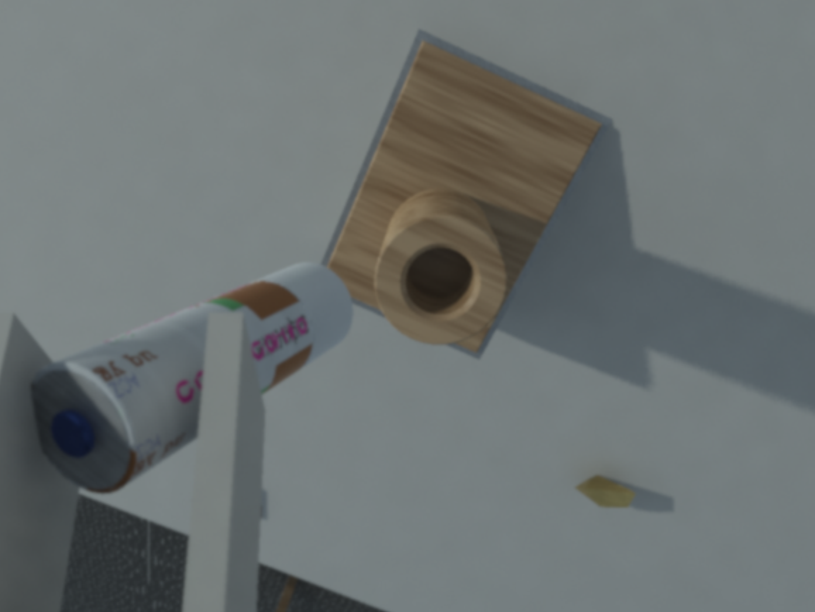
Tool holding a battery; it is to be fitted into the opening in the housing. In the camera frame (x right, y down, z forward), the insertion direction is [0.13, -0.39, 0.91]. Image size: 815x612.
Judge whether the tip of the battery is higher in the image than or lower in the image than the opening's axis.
higher

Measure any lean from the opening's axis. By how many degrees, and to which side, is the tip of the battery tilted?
19° to the right

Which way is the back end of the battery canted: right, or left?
It's canted left.
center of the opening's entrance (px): x=440, y=283
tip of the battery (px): x=313, y=306
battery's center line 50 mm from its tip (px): x=77, y=431
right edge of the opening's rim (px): x=475, y=284
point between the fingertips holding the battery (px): x=142, y=367
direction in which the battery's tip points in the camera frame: [0.44, -0.35, 0.83]
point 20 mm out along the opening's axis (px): x=441, y=308
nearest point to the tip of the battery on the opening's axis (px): x=444, y=356
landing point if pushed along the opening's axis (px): x=345, y=247
